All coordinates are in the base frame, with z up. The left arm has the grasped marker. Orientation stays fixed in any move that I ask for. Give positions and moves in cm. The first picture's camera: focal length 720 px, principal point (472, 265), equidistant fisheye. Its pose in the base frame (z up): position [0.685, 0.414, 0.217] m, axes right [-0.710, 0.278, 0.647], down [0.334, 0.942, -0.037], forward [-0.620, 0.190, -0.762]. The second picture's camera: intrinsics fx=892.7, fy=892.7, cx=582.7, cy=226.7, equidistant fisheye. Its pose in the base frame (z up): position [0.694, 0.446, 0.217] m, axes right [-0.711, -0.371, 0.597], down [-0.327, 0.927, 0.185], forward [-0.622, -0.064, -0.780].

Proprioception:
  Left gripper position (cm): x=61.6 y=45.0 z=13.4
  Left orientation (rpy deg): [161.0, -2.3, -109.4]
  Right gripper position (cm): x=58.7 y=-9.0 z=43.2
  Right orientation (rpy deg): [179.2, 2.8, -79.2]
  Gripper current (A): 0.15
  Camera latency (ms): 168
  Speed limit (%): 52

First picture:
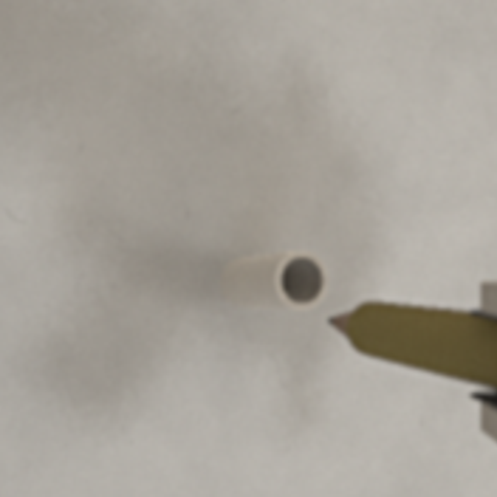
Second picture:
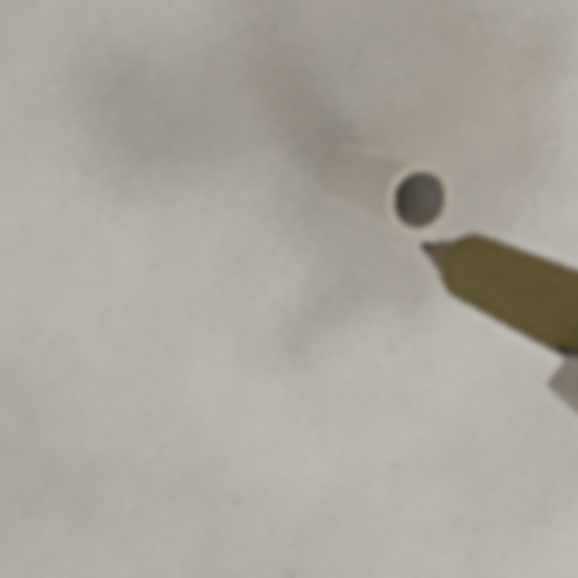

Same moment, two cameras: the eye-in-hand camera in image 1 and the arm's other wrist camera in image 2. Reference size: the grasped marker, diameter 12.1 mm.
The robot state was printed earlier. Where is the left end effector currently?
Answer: x=61.6 y=45.0 z=13.4
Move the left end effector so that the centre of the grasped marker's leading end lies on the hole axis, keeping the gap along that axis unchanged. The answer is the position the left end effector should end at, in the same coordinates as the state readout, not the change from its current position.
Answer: x=61.0 y=44.1 z=13.4
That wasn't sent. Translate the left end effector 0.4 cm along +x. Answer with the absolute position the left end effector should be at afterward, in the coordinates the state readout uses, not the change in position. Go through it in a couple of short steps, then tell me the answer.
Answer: Now at x=61.6 y=45.0 z=13.4
Move by x=0.4 y=0.0 z=0.0
x: 61.6 + 0.4 = 62.0
y: 45.0 + 0.0 = 45.0
z: 13.4 + 0.0 = 13.4
Answer: x=62.0 y=45.0 z=13.4
